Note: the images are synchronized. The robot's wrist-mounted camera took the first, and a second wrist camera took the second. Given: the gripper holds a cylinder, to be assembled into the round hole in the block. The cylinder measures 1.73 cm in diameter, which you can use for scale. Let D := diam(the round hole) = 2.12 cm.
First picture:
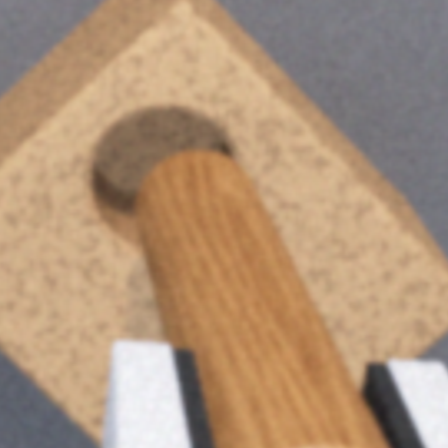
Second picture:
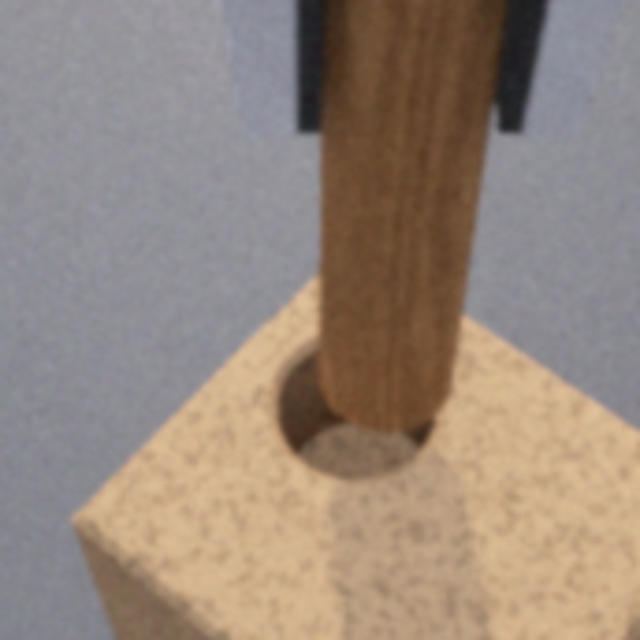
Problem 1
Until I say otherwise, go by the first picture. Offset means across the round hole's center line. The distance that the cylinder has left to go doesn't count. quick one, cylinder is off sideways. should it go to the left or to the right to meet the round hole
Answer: to the left
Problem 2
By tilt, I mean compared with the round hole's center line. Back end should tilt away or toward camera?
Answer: toward
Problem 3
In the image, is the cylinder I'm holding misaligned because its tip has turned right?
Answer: No
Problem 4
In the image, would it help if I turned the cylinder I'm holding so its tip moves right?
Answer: Yes
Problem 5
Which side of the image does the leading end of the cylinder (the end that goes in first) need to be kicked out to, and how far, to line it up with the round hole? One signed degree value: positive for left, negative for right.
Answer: -3°
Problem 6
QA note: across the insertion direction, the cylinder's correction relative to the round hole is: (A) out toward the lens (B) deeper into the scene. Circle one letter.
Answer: A
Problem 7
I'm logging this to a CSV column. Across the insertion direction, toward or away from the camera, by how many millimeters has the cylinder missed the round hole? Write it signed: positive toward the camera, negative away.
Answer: -1.7
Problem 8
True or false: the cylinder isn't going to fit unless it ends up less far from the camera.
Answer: True
